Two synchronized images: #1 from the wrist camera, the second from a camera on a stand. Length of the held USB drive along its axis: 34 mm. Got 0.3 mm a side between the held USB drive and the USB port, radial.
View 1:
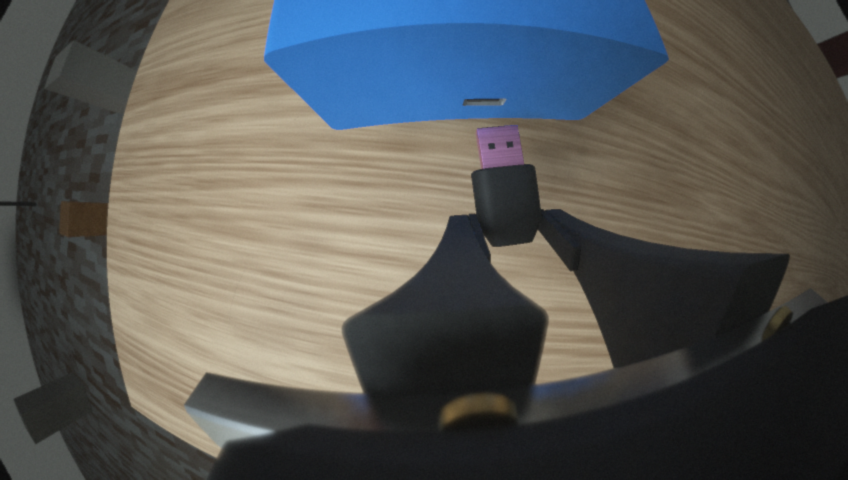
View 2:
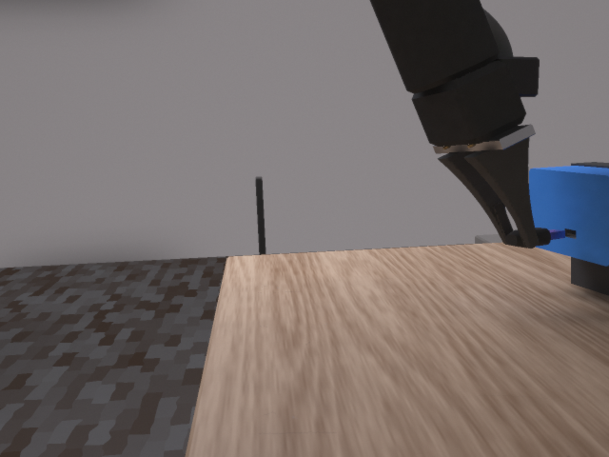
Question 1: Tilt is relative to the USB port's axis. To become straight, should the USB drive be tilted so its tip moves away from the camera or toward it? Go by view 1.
It should be tilted so its tip moves away from the camera.
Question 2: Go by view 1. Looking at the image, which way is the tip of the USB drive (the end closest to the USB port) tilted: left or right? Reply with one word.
left
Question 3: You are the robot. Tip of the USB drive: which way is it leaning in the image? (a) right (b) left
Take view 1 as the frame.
b
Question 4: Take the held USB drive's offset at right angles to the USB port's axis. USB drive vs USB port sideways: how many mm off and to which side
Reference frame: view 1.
2.4 mm, right
